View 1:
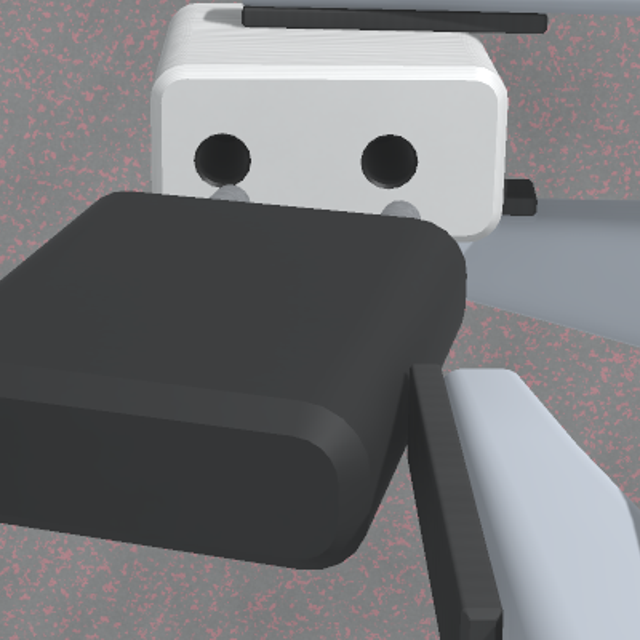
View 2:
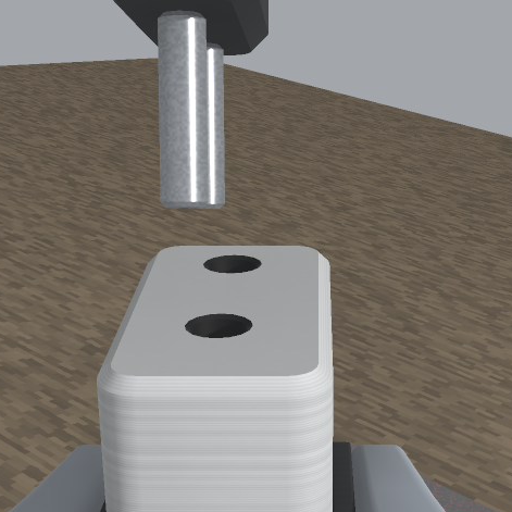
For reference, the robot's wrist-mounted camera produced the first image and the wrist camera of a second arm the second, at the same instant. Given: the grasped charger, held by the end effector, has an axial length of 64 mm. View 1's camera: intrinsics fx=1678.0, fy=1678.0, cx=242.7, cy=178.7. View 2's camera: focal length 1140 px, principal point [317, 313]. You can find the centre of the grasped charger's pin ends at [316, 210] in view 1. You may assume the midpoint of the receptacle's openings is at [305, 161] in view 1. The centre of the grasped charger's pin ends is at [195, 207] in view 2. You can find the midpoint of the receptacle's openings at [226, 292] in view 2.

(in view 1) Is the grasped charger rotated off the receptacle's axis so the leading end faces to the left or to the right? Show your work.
Leading end at [316, 210]
50 mm back along its center line: [166, 396]
If it were straight, that would be at [333, 405]
The difference has a component of 166.3 px to the left
At about 12.29 px/mm, that's 166.3 / 12.29 = 13.5 mm
Its back end leans asin(13.5 / 50) = 16° that way, so its leading end points to the right
Final answer: right

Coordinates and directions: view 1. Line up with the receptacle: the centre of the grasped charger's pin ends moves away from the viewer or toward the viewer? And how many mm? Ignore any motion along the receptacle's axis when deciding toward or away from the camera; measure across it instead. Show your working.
View 1: leading end at [316, 210], receptacle at [305, 161]
View 2: leading end at [195, 207], receptacle at [226, 292]
Let g be the gap along the axis, d the offset away from view 1's camera, and s the offset to the right in view 1
s ≈ 0.7 mm
In view 1 it looks 5.4 mm out along the axis: 0.29 g + 0.96 d - 0.01 s = 5.4
In view 2 it looks 8.6 mm out along the axis: 0.94 g - 0.33 s = 8.6
Solving: g = 9.4 mm, d = 2.8 mm
Final answer: toward, 2.8 mm

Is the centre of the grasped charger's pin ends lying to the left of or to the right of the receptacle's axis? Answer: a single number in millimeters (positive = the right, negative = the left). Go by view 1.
0.7
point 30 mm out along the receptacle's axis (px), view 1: [312, 250]
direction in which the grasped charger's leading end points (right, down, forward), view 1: [0.29, -0.29, 0.91]
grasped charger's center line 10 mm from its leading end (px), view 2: [194, 107]
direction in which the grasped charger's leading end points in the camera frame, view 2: [0.00, 1.00, 0.09]
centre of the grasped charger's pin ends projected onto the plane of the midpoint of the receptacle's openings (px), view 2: [198, 295]
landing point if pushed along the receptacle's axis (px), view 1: [314, 184]

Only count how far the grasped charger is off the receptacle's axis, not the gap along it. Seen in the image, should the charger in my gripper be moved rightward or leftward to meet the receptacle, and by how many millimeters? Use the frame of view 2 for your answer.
Rightward, 2.8 mm

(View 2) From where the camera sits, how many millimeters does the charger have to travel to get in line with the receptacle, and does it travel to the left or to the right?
2.8 mm, to the right

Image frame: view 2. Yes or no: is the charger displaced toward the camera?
Yes
